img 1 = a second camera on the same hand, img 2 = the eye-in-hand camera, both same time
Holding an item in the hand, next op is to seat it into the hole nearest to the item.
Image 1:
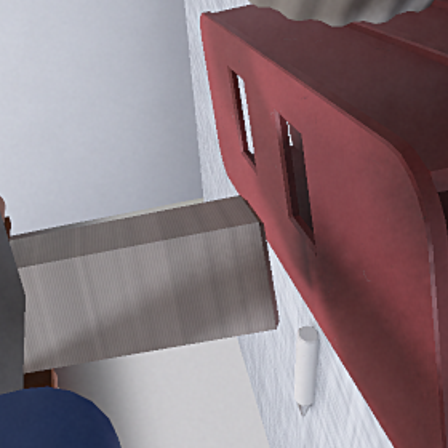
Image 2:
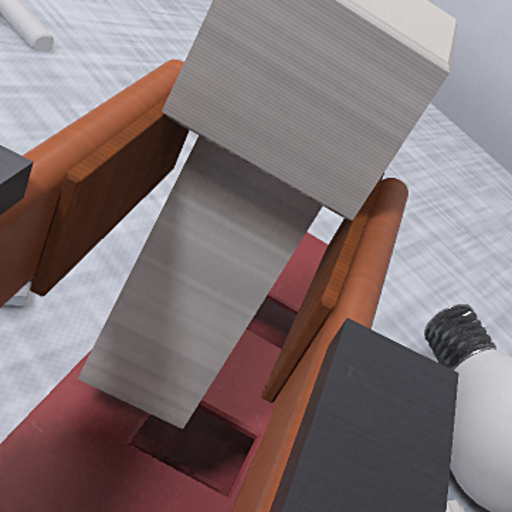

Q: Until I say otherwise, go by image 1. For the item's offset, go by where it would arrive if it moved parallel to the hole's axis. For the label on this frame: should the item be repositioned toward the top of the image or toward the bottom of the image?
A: Top

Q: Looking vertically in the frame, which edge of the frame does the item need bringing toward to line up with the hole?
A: The top edge

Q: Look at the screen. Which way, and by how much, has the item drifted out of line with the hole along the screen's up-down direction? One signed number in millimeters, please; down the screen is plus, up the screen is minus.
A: +15.4 mm

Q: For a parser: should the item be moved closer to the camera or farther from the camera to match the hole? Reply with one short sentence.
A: It should be moved closer to the camera.

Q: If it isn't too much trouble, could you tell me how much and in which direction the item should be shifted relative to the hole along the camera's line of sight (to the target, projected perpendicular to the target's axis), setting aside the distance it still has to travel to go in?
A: 7.8 mm toward the camera
